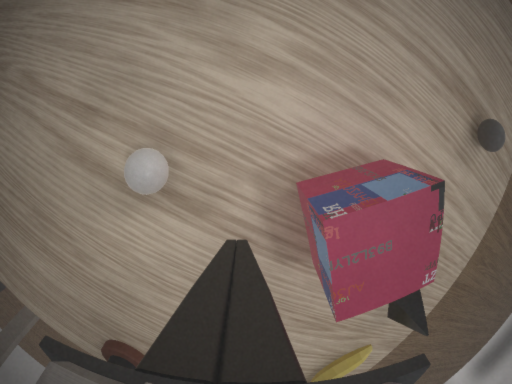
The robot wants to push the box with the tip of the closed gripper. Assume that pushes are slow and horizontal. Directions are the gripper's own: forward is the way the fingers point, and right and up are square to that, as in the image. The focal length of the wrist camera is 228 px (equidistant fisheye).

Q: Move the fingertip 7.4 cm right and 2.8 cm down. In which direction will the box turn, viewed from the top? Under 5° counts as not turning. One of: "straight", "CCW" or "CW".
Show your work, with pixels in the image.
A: The push goes from (237, 250) to (342, 280).
In the image, it goes mostly right.
The center of mass is at (367, 232). Projected to the push's height, it's at (382, 247).
The push's line passes below the center of mass.
Pushing right, below the center of mass, turns it counterclockwise.
Answer: CCW
